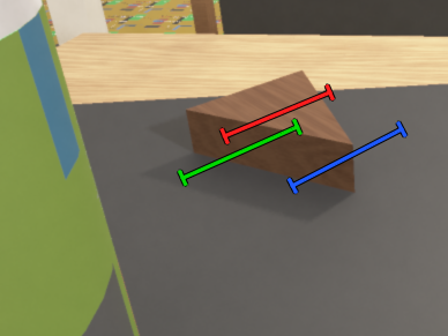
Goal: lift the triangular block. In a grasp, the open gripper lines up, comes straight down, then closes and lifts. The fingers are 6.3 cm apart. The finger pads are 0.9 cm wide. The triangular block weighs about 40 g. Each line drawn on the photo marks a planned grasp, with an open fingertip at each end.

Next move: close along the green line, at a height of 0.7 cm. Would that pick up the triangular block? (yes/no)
no
